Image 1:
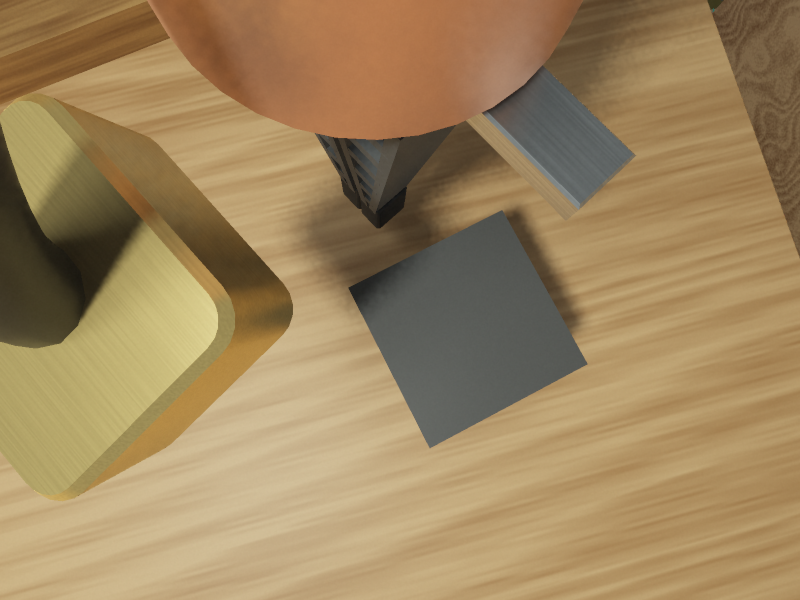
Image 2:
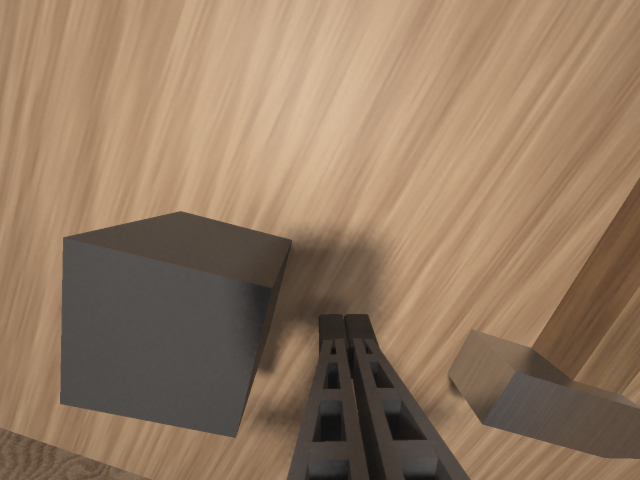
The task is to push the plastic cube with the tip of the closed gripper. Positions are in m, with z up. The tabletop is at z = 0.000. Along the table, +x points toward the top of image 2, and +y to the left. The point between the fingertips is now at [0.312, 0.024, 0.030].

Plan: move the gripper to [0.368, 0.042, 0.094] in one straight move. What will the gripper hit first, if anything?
Nothing

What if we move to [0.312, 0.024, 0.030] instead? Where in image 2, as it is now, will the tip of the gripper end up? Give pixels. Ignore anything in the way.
[343, 328]
